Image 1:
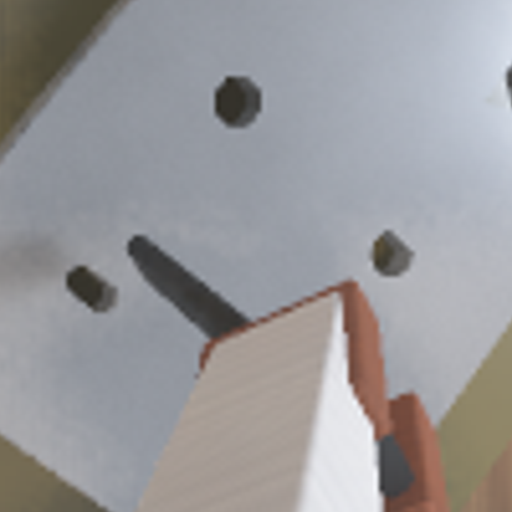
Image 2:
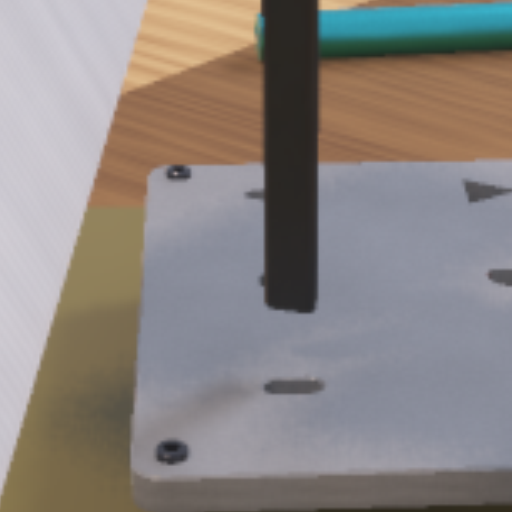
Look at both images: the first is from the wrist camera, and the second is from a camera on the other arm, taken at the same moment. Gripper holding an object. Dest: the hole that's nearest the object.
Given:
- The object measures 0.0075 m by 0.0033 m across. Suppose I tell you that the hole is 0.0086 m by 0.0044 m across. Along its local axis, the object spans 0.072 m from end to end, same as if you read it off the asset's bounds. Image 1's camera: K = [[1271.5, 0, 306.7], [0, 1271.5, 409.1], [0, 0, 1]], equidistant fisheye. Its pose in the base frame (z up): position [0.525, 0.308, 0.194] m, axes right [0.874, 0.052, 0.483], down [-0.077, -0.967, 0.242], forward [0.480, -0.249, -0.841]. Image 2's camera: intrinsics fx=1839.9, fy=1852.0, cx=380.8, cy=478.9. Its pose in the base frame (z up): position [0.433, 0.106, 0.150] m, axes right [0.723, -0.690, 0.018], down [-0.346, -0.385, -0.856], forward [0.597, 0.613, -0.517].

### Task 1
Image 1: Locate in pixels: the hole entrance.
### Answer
x=91, y=290

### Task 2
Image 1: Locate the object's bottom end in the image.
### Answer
x=146, y=259

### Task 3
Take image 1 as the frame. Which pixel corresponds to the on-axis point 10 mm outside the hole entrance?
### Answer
x=116, y=301

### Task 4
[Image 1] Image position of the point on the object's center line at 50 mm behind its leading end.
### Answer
x=288, y=380

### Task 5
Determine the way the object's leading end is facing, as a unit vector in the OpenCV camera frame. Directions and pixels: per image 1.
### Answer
[-0.40, -0.35, 0.85]

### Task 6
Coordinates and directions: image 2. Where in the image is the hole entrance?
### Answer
x=293, y=385

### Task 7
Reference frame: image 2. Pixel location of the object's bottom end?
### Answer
x=291, y=304

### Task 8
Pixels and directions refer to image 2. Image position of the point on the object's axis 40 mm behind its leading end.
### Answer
x=290, y=42

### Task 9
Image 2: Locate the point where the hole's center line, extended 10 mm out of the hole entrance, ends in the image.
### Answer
x=292, y=321

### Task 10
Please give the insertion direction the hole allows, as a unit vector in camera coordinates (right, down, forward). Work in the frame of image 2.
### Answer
[-0.02, 0.86, 0.52]

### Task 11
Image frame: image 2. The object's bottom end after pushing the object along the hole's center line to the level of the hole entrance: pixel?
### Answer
x=291, y=361

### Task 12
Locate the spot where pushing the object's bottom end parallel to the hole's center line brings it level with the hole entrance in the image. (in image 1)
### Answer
x=122, y=250

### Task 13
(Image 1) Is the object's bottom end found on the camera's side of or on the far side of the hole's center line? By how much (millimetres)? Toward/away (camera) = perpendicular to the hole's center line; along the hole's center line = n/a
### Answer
Far side, 2.0 mm

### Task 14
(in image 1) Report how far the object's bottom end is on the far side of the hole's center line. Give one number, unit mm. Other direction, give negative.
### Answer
2.0

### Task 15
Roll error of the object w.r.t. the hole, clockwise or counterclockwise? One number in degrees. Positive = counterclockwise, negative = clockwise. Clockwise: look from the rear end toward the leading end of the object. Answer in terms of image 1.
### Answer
-17

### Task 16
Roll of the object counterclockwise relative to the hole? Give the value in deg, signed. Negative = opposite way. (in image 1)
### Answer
-17

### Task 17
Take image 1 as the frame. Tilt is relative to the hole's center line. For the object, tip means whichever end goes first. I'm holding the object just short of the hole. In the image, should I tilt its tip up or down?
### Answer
Down

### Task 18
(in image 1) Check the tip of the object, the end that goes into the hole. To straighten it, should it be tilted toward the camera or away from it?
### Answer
Toward the camera

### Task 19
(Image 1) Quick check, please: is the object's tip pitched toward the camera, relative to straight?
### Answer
No

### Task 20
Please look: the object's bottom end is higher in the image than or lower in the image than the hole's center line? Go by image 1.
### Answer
Higher

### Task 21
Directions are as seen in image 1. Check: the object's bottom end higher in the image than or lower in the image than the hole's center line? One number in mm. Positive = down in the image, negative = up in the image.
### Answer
-6.8
